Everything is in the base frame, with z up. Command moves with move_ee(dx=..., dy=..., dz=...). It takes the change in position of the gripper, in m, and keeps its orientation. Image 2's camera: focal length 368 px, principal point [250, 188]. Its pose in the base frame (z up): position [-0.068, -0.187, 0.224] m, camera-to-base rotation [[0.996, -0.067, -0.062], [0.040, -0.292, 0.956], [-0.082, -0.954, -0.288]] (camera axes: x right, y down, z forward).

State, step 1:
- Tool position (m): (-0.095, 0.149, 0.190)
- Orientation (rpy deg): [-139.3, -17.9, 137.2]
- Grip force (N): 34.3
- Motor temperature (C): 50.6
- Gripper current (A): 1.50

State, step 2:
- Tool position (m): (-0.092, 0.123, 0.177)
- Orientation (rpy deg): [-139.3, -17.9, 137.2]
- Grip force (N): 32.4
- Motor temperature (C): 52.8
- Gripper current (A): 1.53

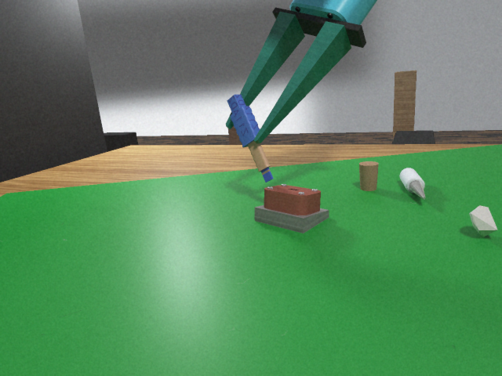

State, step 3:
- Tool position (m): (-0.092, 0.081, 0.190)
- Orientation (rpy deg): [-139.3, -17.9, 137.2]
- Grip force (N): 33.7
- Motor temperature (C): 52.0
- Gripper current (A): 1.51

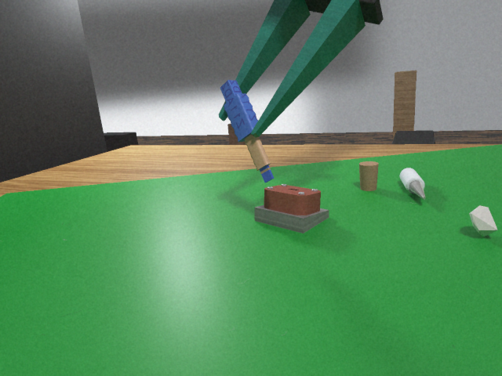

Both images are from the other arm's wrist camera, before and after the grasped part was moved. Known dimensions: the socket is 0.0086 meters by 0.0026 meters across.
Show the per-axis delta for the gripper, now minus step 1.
(0.003, -0.068, 0.000)
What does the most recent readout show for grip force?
33.7 N
